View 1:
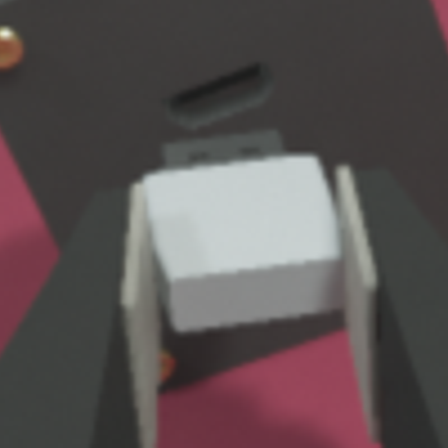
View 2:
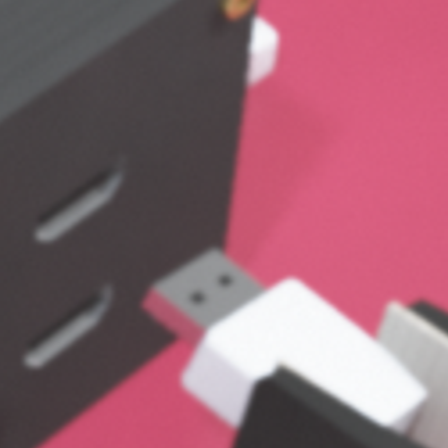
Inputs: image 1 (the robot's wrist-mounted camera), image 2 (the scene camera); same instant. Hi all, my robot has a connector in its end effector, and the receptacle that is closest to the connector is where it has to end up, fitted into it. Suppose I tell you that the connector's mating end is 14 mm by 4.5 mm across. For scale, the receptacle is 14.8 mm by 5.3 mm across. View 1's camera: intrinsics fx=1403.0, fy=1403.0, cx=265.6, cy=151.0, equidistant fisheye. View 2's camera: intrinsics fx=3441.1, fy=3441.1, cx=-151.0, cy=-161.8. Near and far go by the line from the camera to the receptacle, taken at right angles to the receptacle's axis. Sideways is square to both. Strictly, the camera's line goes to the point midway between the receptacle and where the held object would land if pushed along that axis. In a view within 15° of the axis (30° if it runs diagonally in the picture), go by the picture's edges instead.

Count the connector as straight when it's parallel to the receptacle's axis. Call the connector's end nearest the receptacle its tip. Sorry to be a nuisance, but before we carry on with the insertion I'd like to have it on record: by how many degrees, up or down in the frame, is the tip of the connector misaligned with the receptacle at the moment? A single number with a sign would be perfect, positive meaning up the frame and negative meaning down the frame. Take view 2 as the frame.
+4°
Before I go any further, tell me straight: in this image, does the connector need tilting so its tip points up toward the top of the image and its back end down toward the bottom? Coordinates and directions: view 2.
No
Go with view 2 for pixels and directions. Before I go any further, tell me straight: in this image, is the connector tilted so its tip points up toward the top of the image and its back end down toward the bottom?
Yes
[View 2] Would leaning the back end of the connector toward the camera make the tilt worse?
No
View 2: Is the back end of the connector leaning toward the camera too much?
No
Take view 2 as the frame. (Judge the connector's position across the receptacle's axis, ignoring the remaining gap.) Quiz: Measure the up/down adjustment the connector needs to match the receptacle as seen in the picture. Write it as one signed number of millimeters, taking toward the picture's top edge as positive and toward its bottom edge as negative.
+1 mm
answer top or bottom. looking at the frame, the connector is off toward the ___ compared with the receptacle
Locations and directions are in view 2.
bottom
